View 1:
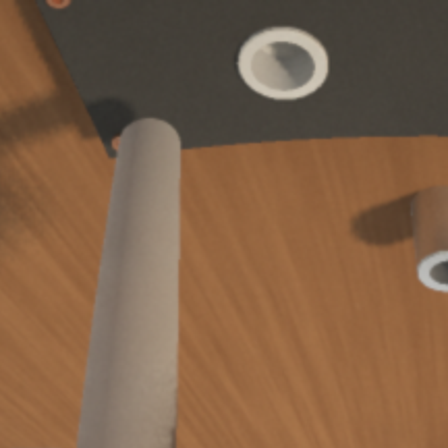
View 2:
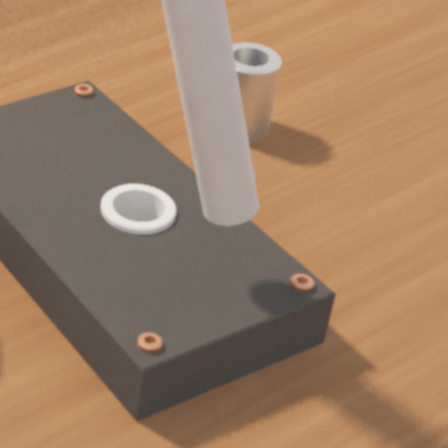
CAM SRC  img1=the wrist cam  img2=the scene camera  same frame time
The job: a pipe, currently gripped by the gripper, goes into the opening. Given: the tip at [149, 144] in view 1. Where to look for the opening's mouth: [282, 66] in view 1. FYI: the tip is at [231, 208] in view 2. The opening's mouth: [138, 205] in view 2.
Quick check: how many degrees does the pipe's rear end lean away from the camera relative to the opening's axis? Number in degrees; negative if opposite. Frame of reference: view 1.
-15
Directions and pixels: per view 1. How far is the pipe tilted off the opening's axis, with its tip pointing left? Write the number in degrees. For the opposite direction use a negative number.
5
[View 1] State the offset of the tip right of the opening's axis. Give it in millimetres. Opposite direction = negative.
-24.7
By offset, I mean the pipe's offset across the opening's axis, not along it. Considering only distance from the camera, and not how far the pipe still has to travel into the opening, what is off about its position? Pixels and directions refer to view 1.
It is too far from the camera
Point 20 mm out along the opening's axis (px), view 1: [281, 126]
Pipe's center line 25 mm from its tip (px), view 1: [144, 209]
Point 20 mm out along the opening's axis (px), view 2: [146, 139]
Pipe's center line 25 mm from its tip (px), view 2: [214, 117]
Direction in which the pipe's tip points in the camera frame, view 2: [0.27, 0.82, 0.51]
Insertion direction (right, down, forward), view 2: [0.00, 0.83, 0.56]
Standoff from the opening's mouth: 16.8 mm
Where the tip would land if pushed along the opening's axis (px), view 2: [221, 264]
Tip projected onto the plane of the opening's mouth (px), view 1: [159, 95]
